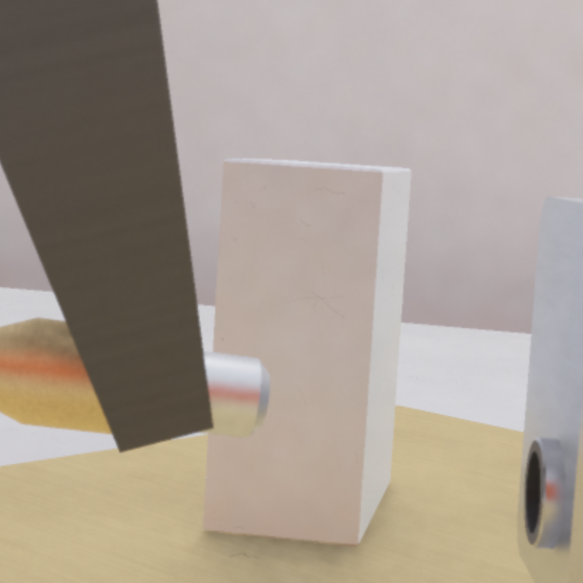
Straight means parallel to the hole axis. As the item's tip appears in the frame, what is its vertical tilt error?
Tip tilted down

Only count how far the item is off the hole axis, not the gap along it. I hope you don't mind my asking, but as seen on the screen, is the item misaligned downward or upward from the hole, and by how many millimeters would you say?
Upward, 12.6 mm

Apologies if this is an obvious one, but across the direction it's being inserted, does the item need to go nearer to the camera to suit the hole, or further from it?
further

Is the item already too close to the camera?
Yes

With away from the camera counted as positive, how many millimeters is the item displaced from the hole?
-6.8 mm

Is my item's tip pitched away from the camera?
Yes.

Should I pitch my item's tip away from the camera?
No.
